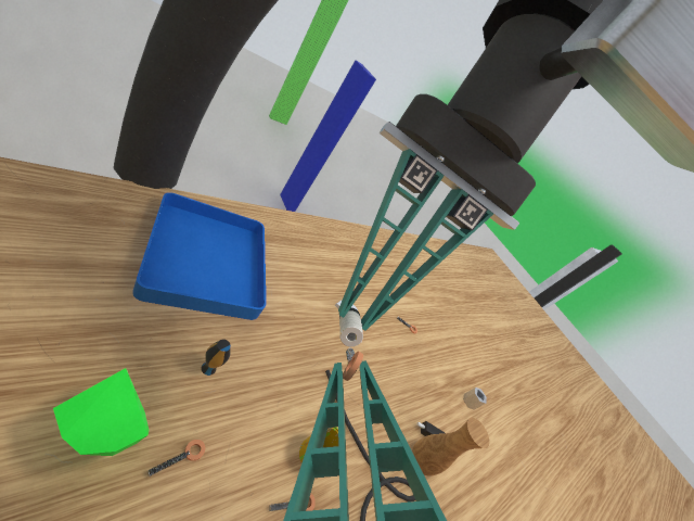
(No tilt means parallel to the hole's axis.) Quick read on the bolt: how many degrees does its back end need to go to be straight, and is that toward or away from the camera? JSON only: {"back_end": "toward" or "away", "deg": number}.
{"back_end": "away", "deg": 23}

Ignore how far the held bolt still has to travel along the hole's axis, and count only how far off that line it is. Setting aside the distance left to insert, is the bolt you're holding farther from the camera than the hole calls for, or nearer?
Farther

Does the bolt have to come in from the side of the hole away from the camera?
Yes

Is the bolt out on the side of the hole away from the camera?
Yes

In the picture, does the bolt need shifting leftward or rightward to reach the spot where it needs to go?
It needs shifting rightward.

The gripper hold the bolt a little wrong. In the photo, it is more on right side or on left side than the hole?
Left side

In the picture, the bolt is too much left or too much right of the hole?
Too much left
